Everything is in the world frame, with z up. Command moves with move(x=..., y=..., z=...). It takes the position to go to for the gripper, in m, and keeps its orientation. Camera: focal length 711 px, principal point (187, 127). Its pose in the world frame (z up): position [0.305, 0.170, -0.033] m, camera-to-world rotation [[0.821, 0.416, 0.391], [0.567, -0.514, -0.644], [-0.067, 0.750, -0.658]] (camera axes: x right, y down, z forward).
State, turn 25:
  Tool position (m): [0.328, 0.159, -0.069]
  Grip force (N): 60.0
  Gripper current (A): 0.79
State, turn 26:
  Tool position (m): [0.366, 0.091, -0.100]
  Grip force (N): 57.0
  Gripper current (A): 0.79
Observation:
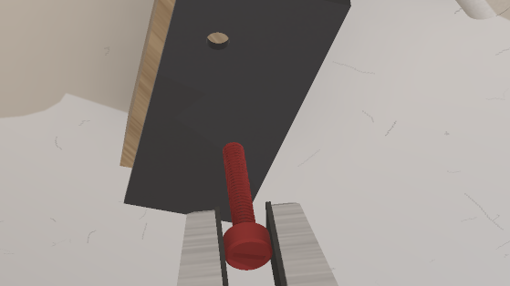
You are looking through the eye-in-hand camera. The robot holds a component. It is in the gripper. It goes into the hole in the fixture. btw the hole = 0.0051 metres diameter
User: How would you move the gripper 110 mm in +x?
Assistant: move(x=0.476, y=0.091, z=-0.100)
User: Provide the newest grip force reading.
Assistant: 57.0 N
